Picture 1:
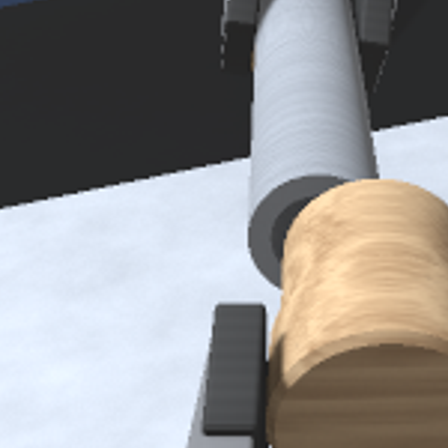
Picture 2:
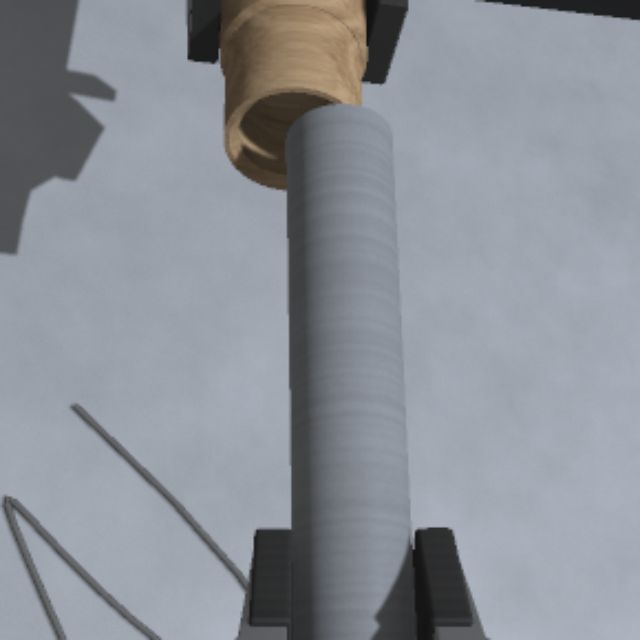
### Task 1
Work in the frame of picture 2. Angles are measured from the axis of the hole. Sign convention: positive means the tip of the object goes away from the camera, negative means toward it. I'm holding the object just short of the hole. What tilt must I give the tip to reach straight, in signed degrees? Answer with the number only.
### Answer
5
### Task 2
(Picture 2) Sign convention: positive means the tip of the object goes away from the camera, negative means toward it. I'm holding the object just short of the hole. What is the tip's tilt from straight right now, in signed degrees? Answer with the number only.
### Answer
-5
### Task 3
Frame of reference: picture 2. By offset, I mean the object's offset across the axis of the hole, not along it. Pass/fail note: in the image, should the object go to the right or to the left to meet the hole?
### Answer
To the left
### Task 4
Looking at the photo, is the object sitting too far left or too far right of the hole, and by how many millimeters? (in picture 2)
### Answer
Too far right, 9.8 mm
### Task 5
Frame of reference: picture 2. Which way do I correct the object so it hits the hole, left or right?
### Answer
left
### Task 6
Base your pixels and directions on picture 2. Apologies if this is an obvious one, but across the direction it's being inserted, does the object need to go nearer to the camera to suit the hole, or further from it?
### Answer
further
